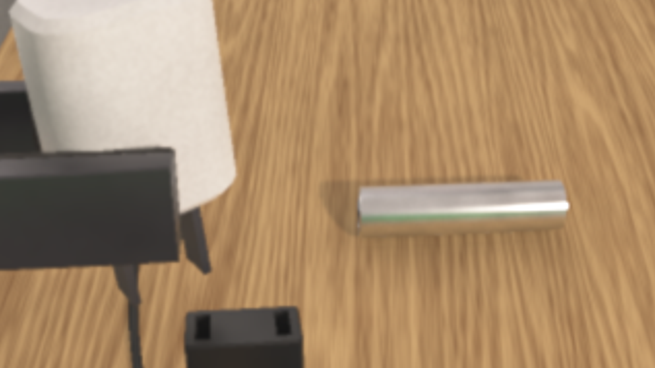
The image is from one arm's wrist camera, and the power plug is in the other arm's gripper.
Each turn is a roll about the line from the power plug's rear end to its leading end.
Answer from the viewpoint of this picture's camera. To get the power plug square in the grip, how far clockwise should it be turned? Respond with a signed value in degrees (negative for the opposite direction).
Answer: 30

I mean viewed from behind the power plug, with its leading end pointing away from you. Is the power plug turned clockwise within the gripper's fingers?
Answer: no
